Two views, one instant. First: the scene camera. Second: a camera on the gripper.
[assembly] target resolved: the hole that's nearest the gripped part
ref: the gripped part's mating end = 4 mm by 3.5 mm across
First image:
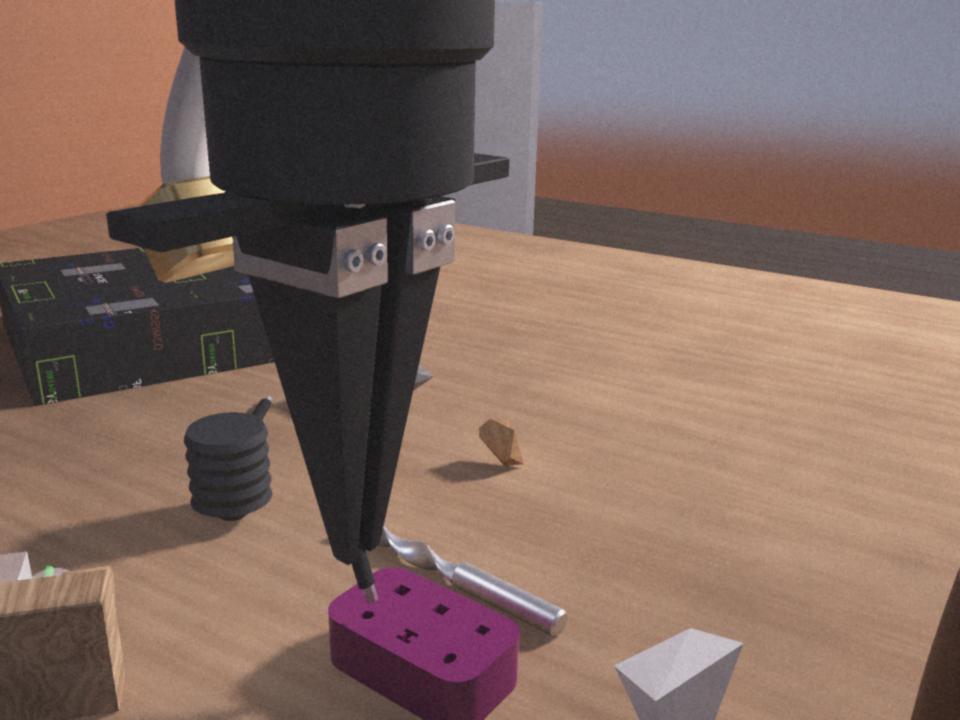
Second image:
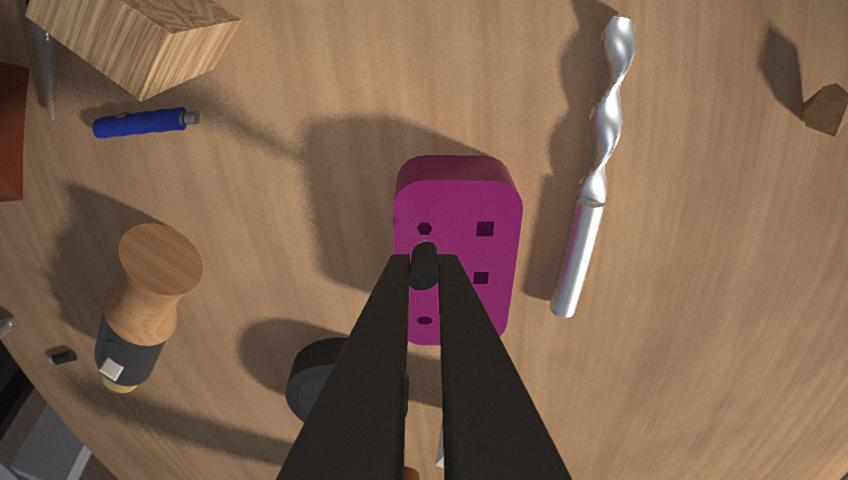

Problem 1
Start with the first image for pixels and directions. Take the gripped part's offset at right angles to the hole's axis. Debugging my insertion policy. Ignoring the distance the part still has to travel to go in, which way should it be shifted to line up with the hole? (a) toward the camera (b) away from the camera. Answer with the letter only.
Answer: b
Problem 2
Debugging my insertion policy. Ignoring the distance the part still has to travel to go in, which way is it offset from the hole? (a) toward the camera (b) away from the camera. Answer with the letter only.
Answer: a
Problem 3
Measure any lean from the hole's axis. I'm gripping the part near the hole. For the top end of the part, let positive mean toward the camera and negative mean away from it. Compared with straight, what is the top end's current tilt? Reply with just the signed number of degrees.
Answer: -14
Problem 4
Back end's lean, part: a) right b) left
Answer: b
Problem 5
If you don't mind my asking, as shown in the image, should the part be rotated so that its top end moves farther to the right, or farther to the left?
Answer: Its top end should move 14° farther to the right.
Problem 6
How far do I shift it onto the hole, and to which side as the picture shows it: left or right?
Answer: 1.4 mm to the left
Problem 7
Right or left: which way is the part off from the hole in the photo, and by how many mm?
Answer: Right, 1.4 mm
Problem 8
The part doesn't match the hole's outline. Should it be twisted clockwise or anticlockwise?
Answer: clockwise
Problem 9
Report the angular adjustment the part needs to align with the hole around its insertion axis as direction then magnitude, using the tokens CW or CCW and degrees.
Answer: CW 23
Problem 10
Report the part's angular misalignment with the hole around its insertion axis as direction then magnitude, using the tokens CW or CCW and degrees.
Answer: CCW 23
